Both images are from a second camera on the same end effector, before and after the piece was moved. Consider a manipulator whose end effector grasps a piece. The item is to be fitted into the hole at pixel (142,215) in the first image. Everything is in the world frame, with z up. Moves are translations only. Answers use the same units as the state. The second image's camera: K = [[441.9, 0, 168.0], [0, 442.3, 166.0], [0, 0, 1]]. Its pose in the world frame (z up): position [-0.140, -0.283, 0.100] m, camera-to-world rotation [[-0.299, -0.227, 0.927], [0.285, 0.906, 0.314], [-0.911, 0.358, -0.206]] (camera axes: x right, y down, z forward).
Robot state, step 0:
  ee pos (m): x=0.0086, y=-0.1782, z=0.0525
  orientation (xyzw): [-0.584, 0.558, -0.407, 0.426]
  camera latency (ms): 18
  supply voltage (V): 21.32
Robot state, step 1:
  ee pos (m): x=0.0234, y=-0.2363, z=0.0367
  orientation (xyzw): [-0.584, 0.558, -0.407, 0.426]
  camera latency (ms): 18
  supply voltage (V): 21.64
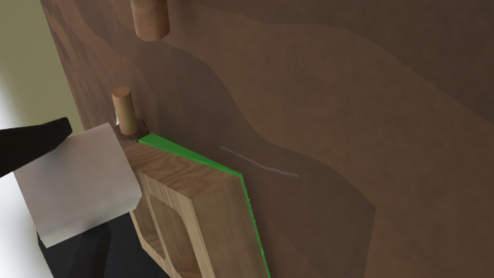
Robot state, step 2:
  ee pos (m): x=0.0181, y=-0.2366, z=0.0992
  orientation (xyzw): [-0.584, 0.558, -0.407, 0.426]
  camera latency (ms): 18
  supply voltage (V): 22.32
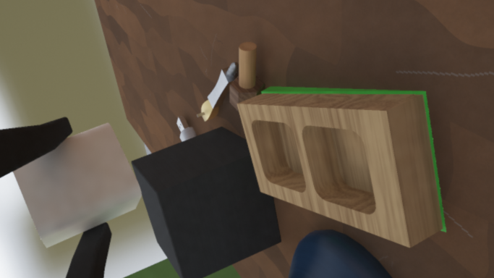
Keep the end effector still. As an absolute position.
x=0.0181, y=-0.2366, z=0.0992
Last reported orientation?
[-0.584, 0.558, -0.407, 0.426]
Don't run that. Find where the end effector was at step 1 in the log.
x=0.0234, y=-0.2363, z=0.0367
